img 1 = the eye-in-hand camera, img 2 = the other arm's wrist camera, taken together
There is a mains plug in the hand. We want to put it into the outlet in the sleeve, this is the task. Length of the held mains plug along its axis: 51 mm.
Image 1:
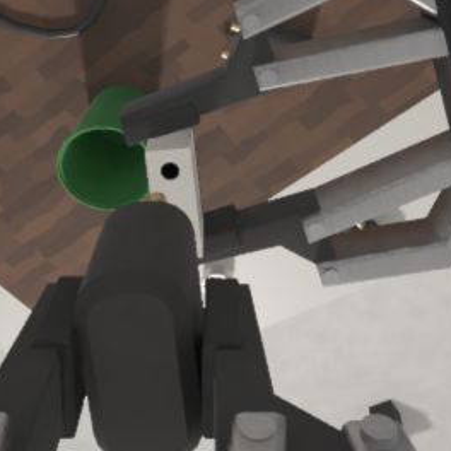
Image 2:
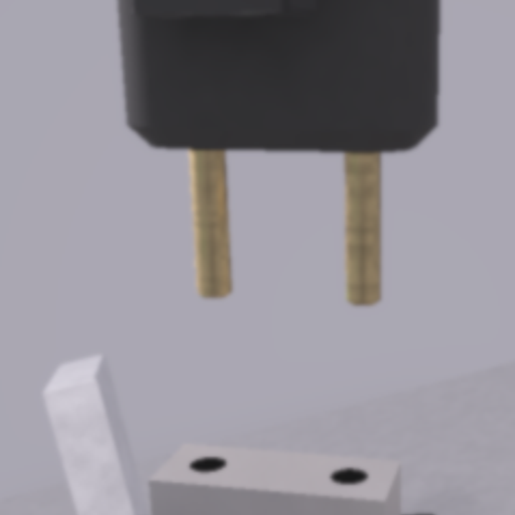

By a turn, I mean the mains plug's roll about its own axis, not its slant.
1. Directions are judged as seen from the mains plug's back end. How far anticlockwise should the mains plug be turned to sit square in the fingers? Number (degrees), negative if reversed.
-6
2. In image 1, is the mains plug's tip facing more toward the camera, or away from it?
Away
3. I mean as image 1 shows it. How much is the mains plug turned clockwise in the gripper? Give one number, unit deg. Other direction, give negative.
-6
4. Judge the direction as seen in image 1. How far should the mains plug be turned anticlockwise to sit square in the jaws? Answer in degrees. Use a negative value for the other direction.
-6
